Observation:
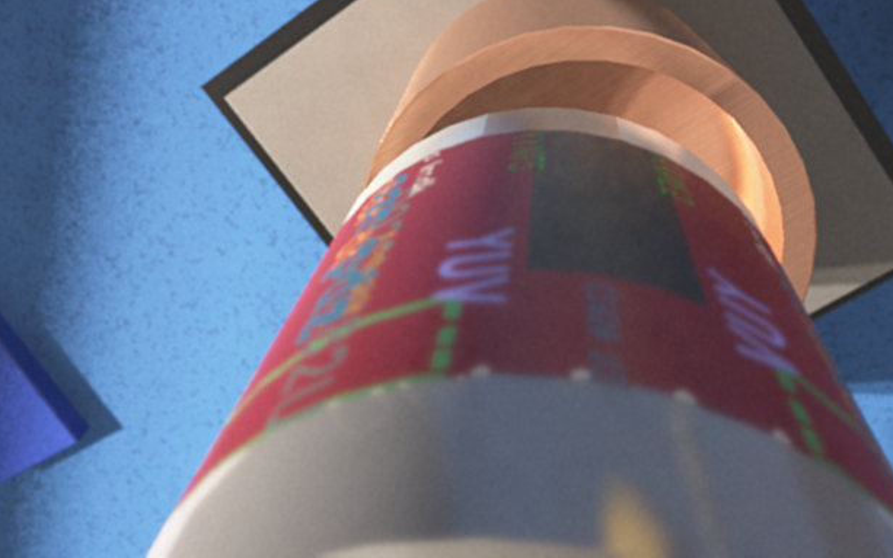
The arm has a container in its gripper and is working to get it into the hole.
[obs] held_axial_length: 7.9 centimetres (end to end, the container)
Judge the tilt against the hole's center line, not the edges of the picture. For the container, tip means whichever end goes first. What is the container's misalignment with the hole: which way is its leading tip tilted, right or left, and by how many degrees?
Right, 2.4 degrees
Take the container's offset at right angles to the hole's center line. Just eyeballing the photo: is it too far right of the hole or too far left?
It's too far left.
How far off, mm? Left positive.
6.1 mm
